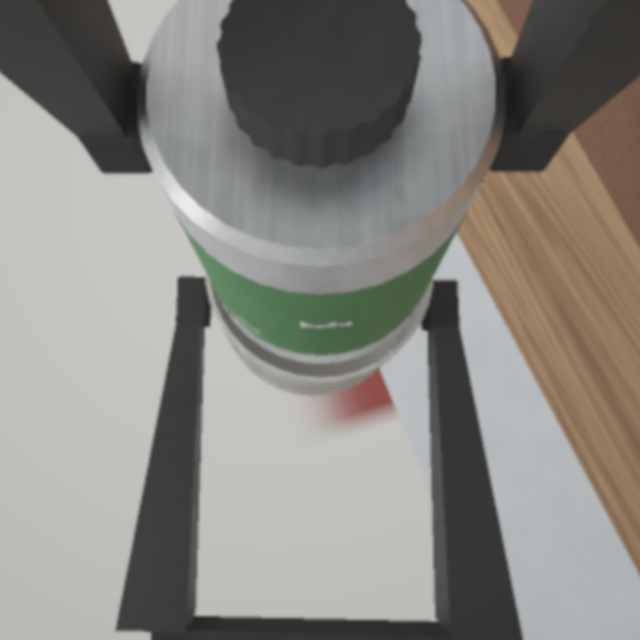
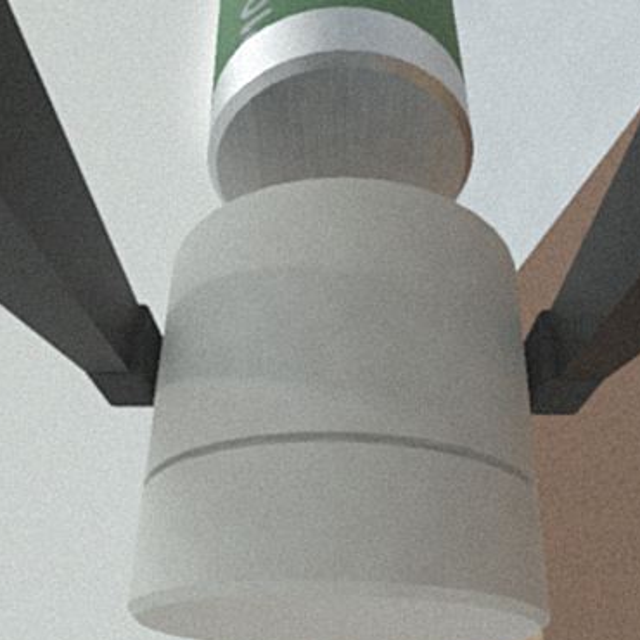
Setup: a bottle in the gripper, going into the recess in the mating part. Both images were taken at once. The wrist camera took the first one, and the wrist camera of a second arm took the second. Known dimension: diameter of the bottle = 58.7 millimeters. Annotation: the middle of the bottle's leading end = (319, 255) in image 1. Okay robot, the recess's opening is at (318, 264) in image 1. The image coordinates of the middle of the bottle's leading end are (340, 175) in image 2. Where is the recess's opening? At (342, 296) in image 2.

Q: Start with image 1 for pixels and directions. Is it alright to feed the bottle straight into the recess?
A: Not yet. Tilt the bottle's tail end 2° right and 3° toward the bottom of the picture, pivoting on its leading end. Shift the bottle 4 mm toward the top of the picture. Then slide it straight in.
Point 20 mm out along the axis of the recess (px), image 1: (321, 249)
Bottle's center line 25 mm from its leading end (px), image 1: (319, 226)
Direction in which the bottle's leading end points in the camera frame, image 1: [0.06, 0.36, 0.93]
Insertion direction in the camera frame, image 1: [0.02, 0.31, 0.95]
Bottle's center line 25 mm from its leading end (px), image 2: (337, 97)
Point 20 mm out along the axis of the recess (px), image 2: (344, 220)
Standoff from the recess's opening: 29 mm
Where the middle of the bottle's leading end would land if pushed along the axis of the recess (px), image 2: (338, 285)
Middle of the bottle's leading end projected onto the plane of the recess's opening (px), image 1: (315, 277)
